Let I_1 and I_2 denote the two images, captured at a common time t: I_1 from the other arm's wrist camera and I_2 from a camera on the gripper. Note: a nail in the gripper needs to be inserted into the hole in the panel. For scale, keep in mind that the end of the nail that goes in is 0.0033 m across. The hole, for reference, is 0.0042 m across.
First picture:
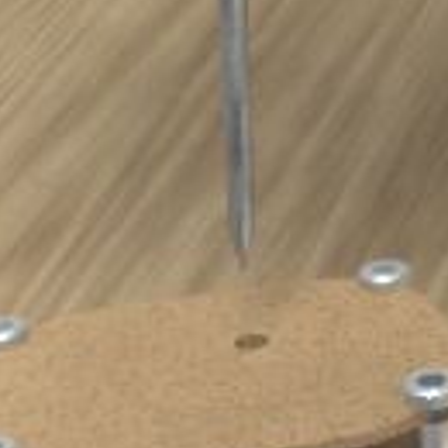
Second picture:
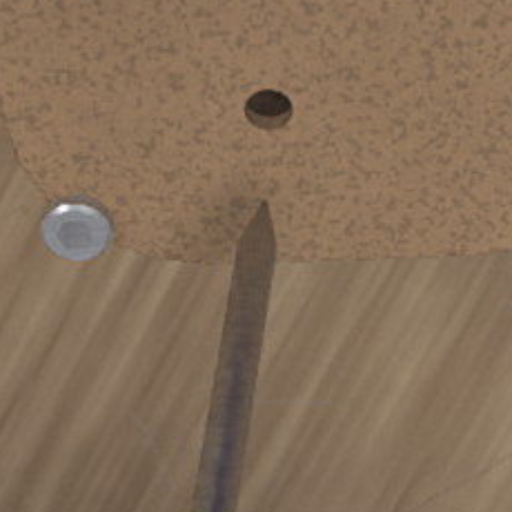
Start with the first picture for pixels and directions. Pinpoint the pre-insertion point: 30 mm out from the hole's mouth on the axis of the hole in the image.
(218, 95)
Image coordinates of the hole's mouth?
(251, 341)
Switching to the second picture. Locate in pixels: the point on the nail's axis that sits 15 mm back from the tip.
(241, 343)
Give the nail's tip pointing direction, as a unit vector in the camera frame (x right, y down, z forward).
[0.08, -0.65, 0.75]
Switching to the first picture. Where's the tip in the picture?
(243, 269)
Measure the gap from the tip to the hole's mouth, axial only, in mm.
7.3
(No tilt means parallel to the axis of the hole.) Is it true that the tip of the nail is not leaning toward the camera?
No
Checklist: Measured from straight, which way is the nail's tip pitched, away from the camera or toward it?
The tip is pitched 11° toward the camera.
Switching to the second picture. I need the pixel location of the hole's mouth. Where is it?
(268, 109)
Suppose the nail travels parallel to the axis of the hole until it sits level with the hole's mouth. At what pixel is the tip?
(268, 151)
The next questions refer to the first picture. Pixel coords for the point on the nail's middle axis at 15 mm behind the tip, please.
(238, 141)
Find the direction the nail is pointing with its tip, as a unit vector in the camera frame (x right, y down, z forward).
[0.04, 0.99, 0.12]
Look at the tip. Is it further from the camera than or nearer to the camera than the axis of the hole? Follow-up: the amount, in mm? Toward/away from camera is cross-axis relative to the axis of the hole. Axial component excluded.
4.3 mm further
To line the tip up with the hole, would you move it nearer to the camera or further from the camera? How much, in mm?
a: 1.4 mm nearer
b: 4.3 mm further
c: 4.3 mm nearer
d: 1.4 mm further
c
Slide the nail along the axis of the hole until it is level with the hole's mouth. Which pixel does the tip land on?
(251, 326)
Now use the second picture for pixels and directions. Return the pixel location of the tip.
(264, 201)
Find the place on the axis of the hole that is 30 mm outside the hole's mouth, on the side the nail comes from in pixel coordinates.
(254, 340)
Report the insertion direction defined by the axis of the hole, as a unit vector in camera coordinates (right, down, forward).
[-0.01, -0.50, 0.87]
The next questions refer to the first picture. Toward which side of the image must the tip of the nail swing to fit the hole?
Right
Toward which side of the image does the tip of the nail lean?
Left
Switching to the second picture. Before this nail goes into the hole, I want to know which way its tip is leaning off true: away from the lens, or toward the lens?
Toward the lens
